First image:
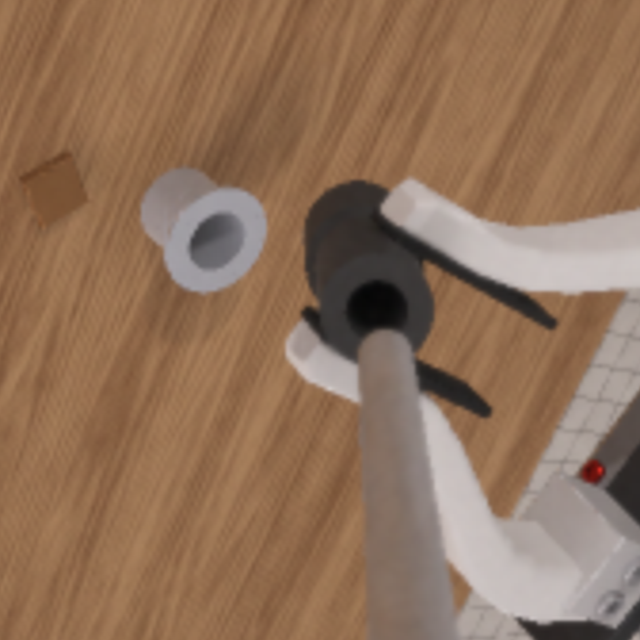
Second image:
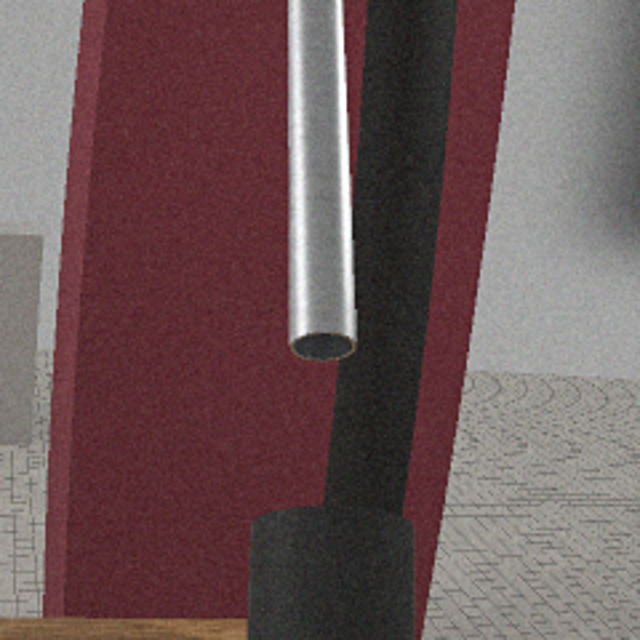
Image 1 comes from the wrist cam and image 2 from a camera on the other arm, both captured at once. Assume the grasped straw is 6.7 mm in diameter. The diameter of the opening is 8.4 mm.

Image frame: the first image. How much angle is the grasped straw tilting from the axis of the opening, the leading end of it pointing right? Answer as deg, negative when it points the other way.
+2
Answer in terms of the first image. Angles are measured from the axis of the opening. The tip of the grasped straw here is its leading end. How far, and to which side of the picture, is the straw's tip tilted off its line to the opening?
2° to the right
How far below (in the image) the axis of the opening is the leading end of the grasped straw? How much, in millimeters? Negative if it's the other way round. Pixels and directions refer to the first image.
+1.5
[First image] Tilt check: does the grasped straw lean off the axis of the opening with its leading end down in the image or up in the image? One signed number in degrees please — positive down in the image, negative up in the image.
-1
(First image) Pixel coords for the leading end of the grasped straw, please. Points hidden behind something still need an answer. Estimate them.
(385, 356)
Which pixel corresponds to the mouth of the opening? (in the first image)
(377, 311)
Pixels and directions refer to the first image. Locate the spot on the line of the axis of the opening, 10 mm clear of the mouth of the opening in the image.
(381, 328)
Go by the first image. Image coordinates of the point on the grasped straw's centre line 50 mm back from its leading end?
(399, 498)
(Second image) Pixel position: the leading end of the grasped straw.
(323, 346)
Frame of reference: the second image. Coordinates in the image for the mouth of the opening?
(332, 528)
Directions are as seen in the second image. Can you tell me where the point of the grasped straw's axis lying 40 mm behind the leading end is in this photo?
(316, 46)
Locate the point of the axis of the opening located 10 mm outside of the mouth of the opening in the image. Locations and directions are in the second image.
(333, 430)
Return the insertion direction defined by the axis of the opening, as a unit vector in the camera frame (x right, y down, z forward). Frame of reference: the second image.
[-0.03, 0.93, -0.37]
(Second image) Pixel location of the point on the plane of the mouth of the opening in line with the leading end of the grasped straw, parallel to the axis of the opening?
(320, 525)
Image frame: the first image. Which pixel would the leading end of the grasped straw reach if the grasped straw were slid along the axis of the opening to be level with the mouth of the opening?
(376, 322)
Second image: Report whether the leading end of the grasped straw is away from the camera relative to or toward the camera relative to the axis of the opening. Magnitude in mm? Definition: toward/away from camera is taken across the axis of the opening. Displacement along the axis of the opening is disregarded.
toward, 0.9 mm
